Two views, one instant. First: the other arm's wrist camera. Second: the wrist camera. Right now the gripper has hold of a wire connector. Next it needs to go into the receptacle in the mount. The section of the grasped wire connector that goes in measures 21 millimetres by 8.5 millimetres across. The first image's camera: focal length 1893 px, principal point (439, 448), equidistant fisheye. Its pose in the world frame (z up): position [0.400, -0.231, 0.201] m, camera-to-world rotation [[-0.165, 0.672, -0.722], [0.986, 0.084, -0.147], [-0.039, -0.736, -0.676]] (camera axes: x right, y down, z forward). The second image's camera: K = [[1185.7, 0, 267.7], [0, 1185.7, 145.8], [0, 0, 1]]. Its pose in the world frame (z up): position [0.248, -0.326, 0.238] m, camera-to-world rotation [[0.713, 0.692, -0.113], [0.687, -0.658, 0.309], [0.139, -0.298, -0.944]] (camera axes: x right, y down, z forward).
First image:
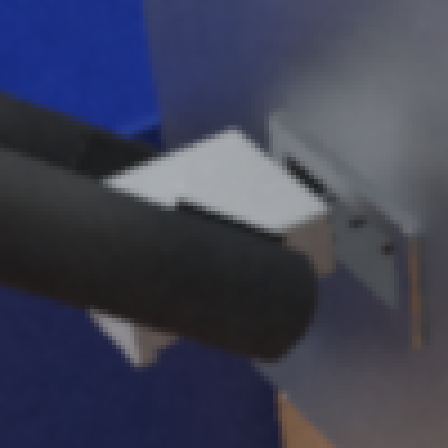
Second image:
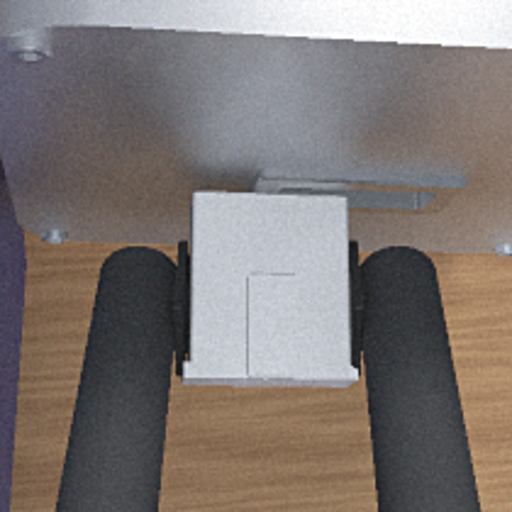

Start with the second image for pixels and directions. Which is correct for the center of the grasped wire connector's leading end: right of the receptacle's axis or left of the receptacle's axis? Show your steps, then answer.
Leading end at (268, 200), receptacle at (353, 198)
Gap along the axis ≈ 0.2 mm
Pushed straight in, it lands at (268, 199)
Its miss has a component of 85.5 px left
Scale that way ≈ 7.28 px/mm
Offset = 85.5 / 7.28 = 11.7 mm
So: left

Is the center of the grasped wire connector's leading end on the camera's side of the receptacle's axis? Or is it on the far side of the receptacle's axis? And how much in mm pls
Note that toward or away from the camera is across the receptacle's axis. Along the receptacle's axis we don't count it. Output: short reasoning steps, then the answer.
The second image: leading end at (268, 200), receptacle at (353, 198)
The first image: leading end at (284, 197), receptacle at (339, 229)
Let g be the gap along the axis, d the offset away from the second image's camera, and s the offset to the right in the second image
s ≈ -11.8 mm
In the second image it looks 0.1 mm out along the axis: 0.97 g + 0.26 d + 0.01 s = 0.1
In the first image it looks -5.7 mm across the axis (down is positive): 0.87 d + 0.49 s = -5.7
Solving: g = 0.2 mm, d = 0.1 mm
So: 0.1 mm to the far side

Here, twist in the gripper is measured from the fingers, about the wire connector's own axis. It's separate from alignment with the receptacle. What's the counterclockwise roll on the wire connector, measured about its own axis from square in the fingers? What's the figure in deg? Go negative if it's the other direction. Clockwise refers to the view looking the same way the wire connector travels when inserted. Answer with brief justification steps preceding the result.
Across its leading end, its midline runs from (191, 198) to (343, 203)
Square in the fingers, that would run from (191, 200) to (344, 200)
So it's rolled about 6° clockwise
So: -6

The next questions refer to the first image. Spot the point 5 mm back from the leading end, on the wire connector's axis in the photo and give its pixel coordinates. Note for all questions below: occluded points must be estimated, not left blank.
(245, 214)

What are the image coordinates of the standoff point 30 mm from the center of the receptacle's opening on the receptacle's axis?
(86, 339)

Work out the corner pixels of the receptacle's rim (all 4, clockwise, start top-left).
(284, 150), (393, 243), (398, 313), (291, 217)

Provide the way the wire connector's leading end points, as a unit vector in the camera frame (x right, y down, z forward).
[0.82, -0.41, 0.39]

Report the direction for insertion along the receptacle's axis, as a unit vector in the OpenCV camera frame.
[0.82, -0.41, 0.39]

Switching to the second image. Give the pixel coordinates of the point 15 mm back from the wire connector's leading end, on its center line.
(268, 309)

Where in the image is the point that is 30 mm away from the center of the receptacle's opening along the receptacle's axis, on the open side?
(358, 422)

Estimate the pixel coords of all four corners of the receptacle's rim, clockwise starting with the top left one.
(281, 187), (438, 193), (421, 209), (271, 204)

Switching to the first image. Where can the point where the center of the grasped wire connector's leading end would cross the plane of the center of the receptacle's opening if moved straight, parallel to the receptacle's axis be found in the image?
(285, 197)

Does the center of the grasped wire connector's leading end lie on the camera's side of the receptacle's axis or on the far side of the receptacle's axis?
far side

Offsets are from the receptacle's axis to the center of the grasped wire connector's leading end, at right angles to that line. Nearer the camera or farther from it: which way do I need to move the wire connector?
Nearer the camera.
